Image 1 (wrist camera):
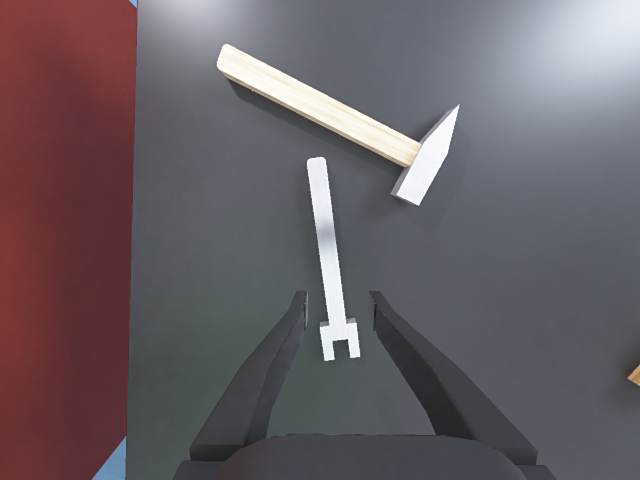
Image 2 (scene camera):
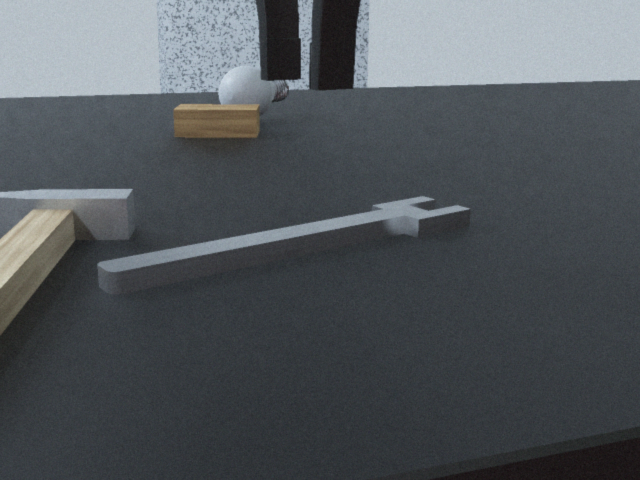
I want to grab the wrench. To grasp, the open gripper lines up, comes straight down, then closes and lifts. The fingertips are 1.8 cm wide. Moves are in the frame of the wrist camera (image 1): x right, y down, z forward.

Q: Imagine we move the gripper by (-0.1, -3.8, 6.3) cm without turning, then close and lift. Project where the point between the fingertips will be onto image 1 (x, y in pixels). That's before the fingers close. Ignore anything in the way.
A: (332, 243)

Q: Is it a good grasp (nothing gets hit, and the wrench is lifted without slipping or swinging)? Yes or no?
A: Yes

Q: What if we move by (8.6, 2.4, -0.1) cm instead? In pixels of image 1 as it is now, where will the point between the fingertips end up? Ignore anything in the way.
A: (469, 339)

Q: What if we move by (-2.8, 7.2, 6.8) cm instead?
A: (302, 363)

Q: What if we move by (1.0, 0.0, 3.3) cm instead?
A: (348, 293)

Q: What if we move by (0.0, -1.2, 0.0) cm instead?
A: (338, 285)

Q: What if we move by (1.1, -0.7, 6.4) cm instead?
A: (345, 278)

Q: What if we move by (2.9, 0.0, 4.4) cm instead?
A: (369, 290)

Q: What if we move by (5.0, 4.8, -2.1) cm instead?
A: (427, 395)
